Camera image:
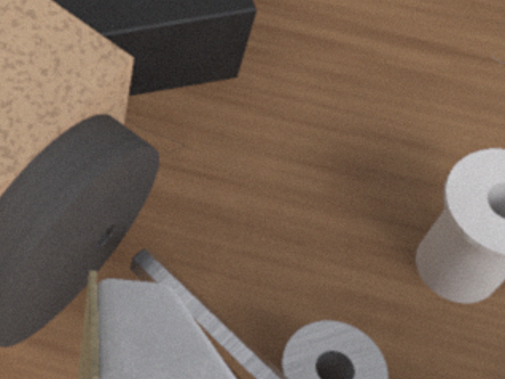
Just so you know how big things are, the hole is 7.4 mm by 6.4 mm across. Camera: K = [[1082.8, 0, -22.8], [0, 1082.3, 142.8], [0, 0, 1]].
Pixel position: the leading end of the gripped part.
[139, 257]
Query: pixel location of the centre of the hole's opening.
[106, 236]
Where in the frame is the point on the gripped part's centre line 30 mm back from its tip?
[235, 350]
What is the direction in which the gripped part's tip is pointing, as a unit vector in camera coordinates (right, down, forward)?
[-0.60, -0.60, 0.54]
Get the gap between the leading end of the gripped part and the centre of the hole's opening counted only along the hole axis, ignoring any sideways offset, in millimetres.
9.6 mm
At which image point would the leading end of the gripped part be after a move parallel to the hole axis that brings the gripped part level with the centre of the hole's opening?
[106, 231]
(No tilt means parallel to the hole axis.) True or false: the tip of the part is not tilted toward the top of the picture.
False
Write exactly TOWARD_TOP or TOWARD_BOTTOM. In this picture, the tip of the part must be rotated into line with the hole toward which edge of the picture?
TOWARD_BOTTOM
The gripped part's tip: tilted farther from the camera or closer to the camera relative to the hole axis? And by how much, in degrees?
Farther, 10°
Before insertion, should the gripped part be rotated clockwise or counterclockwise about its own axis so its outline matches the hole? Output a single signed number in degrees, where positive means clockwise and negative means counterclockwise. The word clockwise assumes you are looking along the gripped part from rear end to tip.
13
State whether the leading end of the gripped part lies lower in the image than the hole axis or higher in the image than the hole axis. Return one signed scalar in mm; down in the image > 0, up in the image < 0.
-1.0
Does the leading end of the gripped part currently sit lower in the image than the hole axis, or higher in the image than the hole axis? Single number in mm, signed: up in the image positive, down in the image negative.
1.0
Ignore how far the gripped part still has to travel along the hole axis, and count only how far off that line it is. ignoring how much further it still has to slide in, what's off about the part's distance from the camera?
it's too close
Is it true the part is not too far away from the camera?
Yes
